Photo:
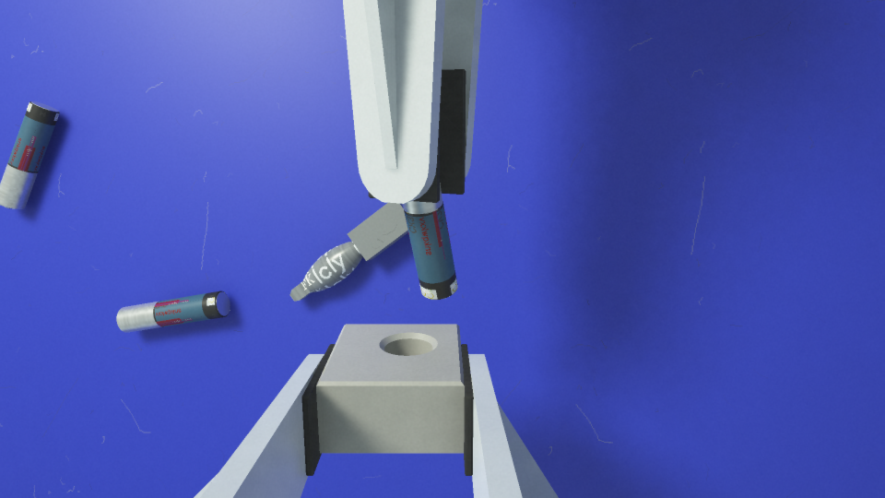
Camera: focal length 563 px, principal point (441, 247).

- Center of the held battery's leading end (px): (439, 289)
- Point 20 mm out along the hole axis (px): (407, 269)
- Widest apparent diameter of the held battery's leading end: 35 px
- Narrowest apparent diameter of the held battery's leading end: 20 px
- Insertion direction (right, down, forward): [0.00, 0.97, 0.23]
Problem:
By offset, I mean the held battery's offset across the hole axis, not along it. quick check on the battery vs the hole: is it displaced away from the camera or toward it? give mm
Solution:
away from the camera, 15 mm
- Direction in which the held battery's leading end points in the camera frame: [0.16, 0.85, 0.51]
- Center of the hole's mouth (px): (408, 343)
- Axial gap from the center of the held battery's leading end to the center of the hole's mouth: 10 mm
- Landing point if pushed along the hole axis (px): (439, 322)
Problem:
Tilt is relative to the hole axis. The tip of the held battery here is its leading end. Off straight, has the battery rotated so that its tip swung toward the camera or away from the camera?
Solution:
Away from the camera
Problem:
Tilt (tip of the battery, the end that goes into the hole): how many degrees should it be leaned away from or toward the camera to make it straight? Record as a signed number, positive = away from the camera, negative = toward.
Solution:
-17°
